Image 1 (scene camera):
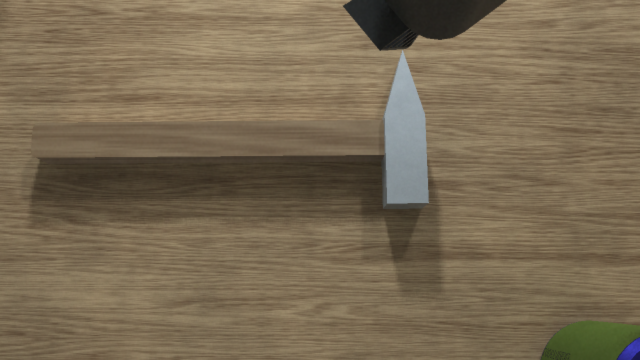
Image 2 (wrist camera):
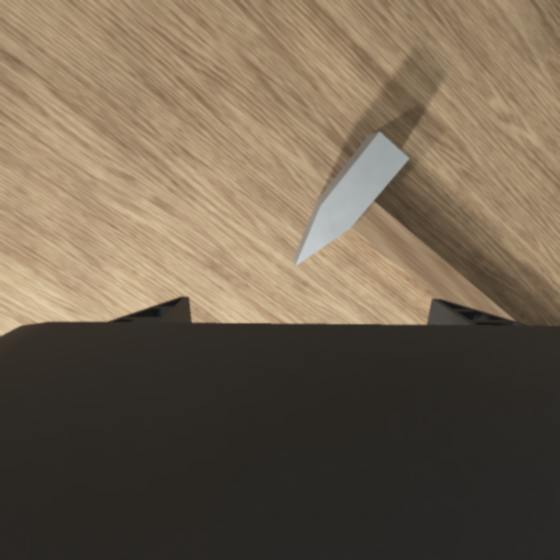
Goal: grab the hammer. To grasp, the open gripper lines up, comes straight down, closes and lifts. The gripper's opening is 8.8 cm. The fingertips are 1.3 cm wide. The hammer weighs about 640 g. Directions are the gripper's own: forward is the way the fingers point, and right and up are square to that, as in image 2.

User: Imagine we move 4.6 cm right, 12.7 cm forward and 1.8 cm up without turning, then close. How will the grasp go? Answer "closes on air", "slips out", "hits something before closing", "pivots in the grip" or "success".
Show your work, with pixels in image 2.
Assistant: Open fingertips: (299, 211) and (420, 212)
Their height above the table: 3.5 cm
Way in: clear.
Between the pads: nothing. They close 0.6 cm short of it.
Answer: closes on air
